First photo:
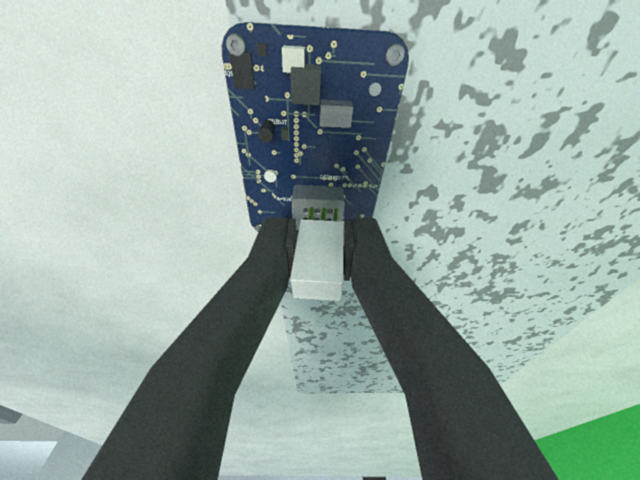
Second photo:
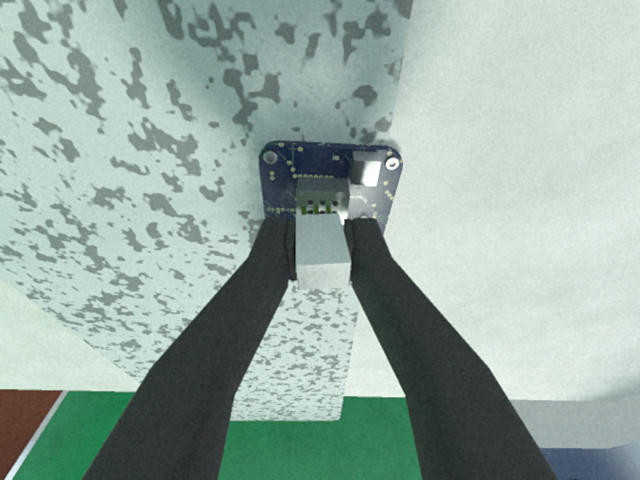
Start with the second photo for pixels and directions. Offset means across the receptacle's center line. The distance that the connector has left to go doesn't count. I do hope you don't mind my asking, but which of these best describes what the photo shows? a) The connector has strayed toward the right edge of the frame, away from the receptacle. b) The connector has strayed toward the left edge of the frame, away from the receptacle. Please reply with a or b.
b

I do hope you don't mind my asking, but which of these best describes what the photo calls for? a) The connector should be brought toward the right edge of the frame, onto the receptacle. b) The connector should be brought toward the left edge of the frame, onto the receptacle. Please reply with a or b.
a

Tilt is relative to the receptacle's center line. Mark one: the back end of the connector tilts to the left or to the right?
right

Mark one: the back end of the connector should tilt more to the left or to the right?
left

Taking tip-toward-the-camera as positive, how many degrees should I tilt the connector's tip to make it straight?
5 degrees

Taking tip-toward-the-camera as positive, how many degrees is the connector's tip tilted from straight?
-5 degrees

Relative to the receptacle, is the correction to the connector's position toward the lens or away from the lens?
Toward the lens
